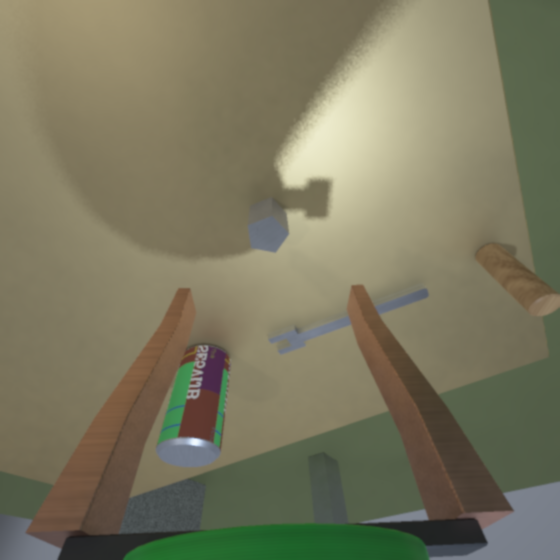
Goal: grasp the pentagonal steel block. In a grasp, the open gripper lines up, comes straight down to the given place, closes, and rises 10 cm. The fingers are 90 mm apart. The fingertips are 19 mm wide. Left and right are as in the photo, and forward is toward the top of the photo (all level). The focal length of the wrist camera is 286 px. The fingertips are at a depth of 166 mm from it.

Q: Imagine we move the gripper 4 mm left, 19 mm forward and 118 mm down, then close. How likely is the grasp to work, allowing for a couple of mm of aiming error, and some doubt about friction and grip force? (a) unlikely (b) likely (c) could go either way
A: a

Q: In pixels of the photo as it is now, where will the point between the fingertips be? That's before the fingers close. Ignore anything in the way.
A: (264, 190)

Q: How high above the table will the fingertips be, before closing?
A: 3 mm

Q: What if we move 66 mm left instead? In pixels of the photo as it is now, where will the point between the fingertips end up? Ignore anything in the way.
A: (156, 302)

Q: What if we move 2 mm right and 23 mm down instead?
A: (275, 275)

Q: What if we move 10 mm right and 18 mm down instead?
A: (287, 279)

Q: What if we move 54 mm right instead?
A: (363, 297)
